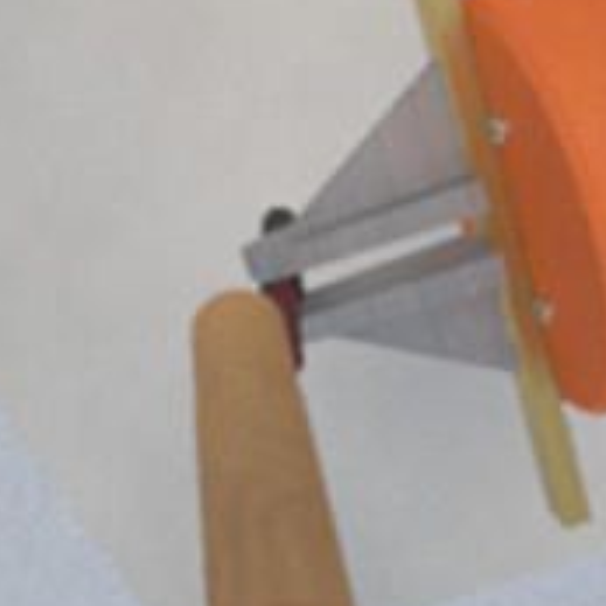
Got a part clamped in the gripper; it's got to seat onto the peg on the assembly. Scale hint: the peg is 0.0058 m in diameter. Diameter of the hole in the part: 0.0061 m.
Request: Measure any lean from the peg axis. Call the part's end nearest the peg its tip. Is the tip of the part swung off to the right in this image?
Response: No.

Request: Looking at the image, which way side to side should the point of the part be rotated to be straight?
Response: Right

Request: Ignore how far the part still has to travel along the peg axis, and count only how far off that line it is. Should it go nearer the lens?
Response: No

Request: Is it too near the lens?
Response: Yes

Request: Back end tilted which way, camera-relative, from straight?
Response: Away from the camera.

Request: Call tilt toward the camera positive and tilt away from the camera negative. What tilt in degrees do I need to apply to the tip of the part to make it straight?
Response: -8°

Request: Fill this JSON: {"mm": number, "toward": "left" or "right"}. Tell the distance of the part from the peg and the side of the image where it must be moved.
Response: {"mm": 6.9, "toward": "right"}

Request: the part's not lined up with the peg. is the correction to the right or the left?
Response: to the right
